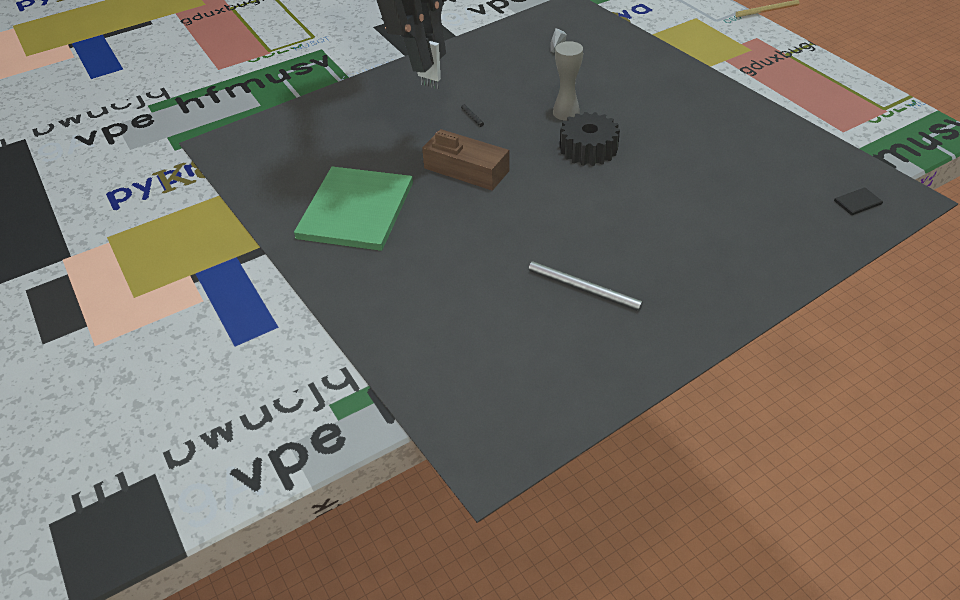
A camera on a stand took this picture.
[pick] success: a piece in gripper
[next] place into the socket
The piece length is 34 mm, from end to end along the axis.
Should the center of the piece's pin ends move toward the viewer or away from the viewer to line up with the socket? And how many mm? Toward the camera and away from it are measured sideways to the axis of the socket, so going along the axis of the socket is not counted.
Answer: toward, 6.8 mm
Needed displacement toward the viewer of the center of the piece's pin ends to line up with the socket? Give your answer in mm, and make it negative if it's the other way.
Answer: 6.8
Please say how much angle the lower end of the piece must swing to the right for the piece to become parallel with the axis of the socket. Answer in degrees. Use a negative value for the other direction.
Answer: 1
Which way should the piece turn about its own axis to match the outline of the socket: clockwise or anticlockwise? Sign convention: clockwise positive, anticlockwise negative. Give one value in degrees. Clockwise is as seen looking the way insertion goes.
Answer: 0
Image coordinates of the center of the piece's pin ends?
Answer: [429, 86]
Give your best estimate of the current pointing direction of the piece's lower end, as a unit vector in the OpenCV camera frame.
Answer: [0.03, 0.72, 0.69]
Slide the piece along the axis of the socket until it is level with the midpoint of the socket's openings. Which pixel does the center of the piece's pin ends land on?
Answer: [433, 130]
